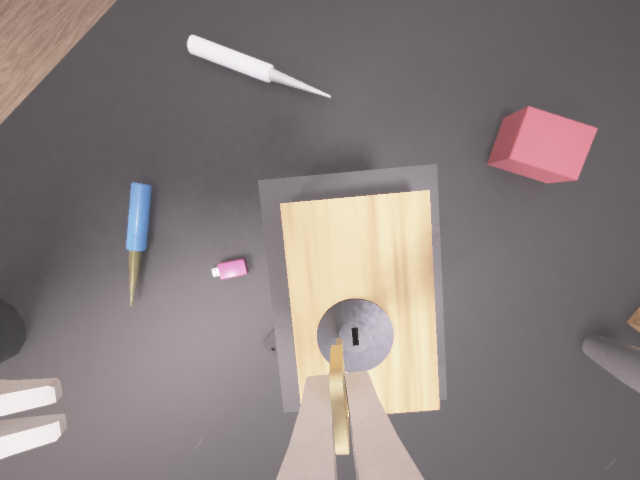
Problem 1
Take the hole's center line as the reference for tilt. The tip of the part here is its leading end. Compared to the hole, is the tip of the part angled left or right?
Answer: Right.
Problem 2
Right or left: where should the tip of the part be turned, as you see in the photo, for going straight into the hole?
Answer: left
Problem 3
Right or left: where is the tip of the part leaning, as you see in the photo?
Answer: right
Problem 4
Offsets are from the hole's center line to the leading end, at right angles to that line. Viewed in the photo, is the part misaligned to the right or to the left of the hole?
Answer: Left
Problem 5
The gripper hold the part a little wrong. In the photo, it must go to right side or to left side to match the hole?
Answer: Right side
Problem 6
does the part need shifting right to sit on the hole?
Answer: yes
